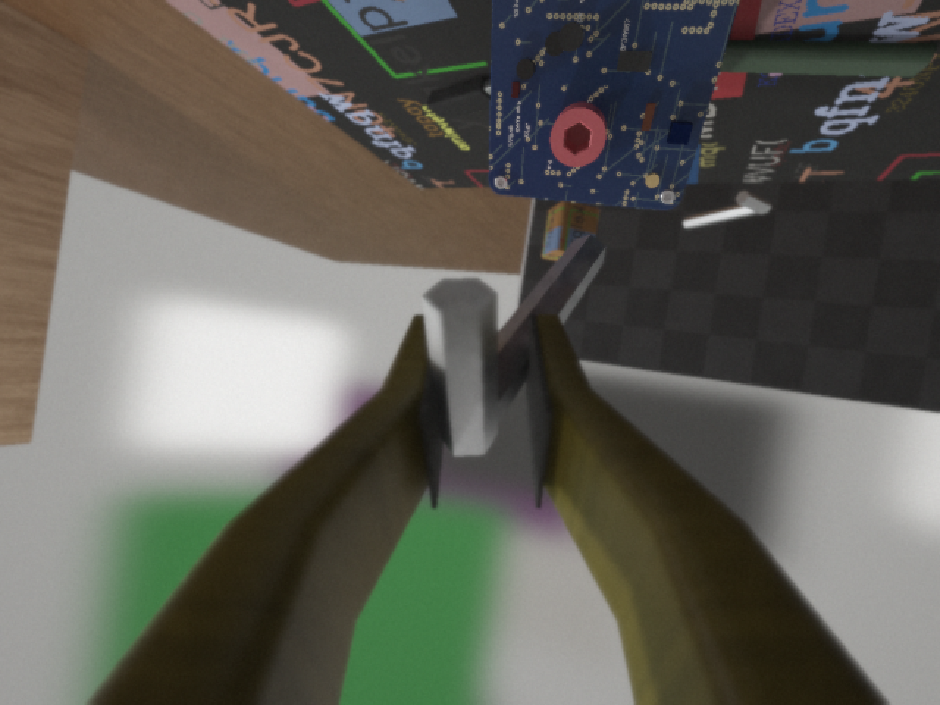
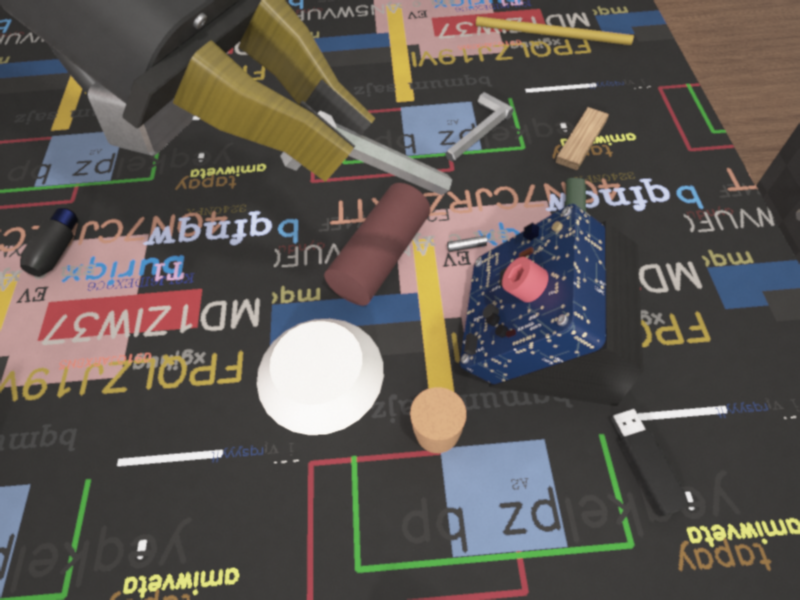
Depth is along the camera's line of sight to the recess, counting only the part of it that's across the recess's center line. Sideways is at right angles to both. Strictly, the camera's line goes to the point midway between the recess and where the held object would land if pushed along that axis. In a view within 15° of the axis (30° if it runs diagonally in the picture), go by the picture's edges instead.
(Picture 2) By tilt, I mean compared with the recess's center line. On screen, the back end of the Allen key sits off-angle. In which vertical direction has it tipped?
Down
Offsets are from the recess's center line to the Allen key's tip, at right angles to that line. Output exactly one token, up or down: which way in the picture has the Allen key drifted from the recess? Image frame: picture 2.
up
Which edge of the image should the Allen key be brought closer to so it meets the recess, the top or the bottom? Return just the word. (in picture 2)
bottom
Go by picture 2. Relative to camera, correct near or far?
Far
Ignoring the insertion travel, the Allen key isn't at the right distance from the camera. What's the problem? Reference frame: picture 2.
It's too close to the camera.
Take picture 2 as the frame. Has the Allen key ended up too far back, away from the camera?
No
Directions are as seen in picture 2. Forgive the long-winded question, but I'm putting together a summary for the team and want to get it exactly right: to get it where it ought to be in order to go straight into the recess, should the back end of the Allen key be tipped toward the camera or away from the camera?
Away
